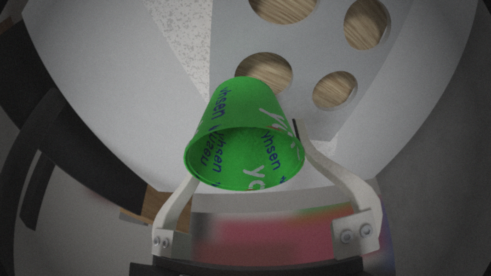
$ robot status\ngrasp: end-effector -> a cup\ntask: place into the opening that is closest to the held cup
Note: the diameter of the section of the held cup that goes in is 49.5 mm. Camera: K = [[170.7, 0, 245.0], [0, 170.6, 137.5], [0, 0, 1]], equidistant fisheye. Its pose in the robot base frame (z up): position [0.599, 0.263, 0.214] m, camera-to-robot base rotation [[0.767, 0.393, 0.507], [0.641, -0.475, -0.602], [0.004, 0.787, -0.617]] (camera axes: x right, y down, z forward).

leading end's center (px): (243, 104)
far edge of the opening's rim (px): (264, 101)
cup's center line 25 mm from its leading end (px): (243, 127)
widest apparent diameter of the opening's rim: 59 px
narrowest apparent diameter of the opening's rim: 49 px
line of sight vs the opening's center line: 33°
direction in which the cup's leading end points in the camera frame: [-0.02, -0.76, 0.65]
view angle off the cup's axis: 38°
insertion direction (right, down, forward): [0.00, -0.79, 0.62]
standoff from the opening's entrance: 26.9 mm
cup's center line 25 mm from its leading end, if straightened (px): (243, 128)
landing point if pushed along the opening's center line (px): (243, 84)
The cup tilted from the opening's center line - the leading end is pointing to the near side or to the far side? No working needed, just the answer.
far side
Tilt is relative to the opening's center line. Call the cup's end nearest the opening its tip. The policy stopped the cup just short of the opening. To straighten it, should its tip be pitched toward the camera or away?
Its tip should be pitched toward the camera.
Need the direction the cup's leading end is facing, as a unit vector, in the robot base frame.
[0.02, -0.04, -1.00]
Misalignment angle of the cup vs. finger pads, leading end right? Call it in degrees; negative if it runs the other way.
-1
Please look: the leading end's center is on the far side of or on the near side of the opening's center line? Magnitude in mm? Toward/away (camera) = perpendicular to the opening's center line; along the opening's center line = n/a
far side, 4.8 mm
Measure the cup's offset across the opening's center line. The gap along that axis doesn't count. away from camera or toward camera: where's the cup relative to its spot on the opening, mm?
away from camera, 4.8 mm
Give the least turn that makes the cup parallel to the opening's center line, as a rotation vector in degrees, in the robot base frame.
[2, 1, 0]
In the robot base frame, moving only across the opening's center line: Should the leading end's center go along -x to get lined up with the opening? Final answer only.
no
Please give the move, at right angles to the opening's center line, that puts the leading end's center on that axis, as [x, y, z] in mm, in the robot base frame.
[9.4, 16.4, 0.0]
